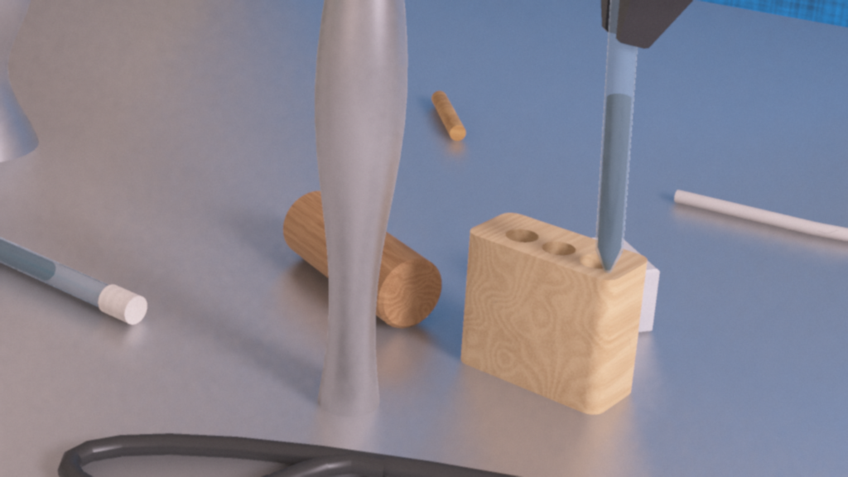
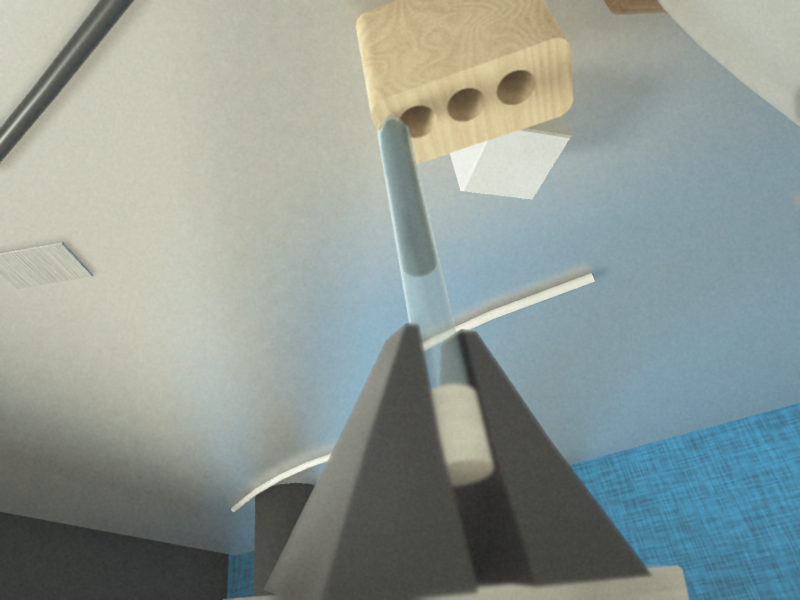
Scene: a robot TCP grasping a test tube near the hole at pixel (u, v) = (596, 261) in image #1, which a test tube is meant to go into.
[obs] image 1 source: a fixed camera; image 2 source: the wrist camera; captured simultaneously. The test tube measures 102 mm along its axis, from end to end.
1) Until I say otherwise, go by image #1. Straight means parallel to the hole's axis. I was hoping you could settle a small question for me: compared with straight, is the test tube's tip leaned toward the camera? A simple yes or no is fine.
No
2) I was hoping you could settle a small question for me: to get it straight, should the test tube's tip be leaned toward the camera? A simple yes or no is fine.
Yes
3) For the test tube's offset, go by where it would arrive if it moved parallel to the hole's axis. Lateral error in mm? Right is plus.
3.6 mm
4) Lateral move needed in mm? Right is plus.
-3.6 mm
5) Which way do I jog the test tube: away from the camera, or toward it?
away
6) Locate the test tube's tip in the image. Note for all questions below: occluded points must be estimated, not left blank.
[607, 271]
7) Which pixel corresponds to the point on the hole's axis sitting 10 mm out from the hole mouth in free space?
[600, 231]
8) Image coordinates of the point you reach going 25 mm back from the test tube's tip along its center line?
[612, 196]
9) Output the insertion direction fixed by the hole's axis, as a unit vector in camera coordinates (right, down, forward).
[-0.05, 0.92, 0.40]
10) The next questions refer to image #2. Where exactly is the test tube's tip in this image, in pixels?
[390, 117]
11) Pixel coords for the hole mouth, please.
[417, 122]
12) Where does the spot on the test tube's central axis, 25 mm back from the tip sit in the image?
[401, 173]
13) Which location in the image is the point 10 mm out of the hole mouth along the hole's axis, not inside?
[423, 145]
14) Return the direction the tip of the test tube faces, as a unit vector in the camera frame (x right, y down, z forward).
[-0.12, -0.76, 0.63]
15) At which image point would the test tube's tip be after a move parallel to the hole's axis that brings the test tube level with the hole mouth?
[390, 117]
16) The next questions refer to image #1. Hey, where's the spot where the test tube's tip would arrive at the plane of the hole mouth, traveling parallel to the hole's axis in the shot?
[607, 272]
